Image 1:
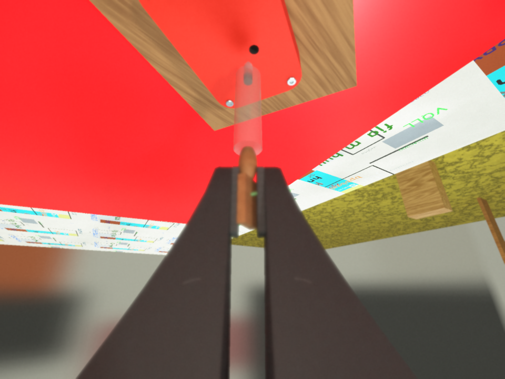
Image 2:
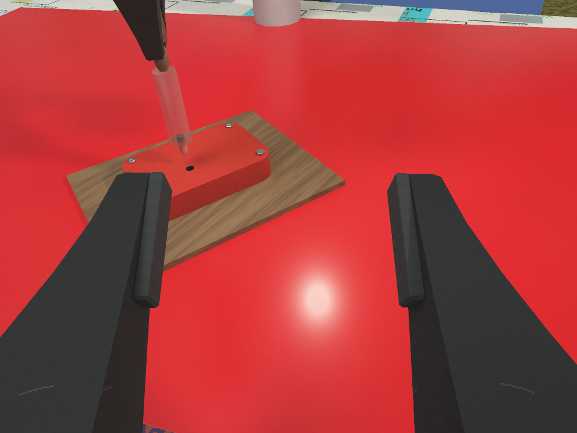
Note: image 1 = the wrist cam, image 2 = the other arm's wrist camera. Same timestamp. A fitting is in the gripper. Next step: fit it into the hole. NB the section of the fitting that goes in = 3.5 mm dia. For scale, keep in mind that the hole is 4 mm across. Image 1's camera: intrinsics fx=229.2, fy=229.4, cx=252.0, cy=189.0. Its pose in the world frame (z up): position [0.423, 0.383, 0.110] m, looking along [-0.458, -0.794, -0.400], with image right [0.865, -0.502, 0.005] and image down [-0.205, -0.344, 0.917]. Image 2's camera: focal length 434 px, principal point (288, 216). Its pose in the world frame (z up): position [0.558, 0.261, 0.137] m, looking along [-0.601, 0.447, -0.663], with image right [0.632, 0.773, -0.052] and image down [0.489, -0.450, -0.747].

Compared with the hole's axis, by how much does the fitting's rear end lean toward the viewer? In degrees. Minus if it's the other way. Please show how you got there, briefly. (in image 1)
If it were straight, the fitting would be seen about 38° from end-on
It's seen about 38° from end-on
Its rear end leans 38 - 38 = 0°
Answer: 0

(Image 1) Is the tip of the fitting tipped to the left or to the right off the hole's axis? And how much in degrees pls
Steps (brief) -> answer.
Tip at (248, 63)
50 mm back along its center line: (247, 173)
If it were straight, that would be at (247, 173)
The difference has a component of 0.0 px to the right
At about 3.16 px/mm, that's 0.0 / 3.16 = 0.0 mm
Its rear end leans asin(0.0 / 50) = 0° that way
Answer: 0 deg
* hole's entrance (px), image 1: (254, 49)
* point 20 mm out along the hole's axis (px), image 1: (254, 85)
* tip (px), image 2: (184, 154)
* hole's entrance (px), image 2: (189, 168)
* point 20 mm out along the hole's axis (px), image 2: (180, 131)
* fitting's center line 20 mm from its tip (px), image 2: (175, 116)
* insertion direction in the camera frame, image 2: [0.05, 0.75, 0.66]
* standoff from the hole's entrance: 6.4 mm
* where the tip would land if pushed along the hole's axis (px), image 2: (187, 165)
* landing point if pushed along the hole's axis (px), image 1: (248, 52)
